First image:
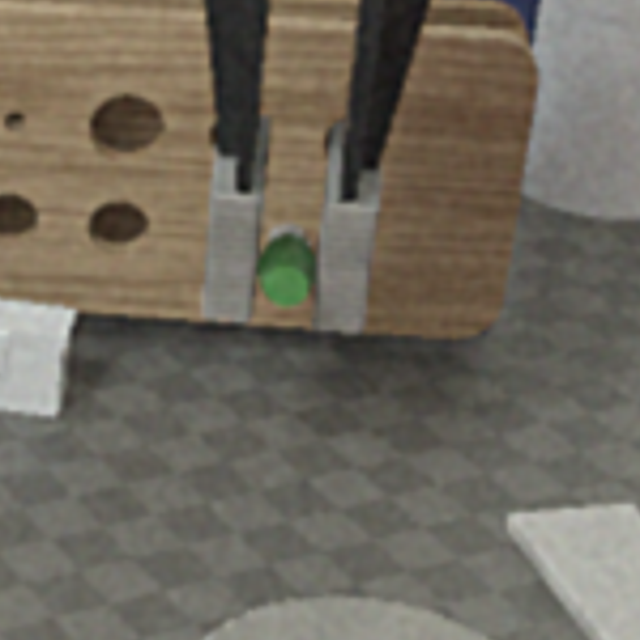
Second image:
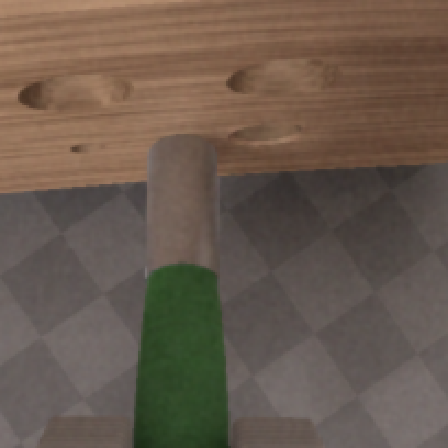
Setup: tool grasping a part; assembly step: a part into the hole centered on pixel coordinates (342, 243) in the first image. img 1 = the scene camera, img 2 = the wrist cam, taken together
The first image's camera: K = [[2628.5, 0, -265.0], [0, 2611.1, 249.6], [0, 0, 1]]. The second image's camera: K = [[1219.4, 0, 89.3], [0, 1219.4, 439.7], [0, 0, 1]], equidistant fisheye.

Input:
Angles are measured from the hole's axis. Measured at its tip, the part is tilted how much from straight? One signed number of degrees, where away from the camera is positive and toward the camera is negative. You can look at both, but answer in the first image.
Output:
+21.6°
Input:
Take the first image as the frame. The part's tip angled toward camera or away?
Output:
away
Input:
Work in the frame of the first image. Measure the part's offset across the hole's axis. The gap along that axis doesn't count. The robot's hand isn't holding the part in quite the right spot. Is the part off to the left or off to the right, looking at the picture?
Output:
It's off to the left.
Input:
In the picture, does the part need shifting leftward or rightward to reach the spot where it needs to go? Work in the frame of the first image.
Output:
It needs shifting rightward.
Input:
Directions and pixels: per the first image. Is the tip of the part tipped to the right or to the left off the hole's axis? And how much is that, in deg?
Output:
0.5° right
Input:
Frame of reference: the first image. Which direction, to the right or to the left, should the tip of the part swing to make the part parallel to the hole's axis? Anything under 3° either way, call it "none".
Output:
none
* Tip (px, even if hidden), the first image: (288, 243)
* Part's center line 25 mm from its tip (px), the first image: (287, 258)
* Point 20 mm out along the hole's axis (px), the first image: (349, 292)
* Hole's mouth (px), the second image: (267, 134)
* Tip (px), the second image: (182, 153)
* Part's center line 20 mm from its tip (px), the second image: (182, 301)
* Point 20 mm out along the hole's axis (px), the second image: (283, 300)
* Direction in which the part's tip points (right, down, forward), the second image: [0.04, -0.92, 0.38]
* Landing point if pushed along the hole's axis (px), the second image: (181, 141)
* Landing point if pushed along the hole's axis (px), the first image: (288, 240)
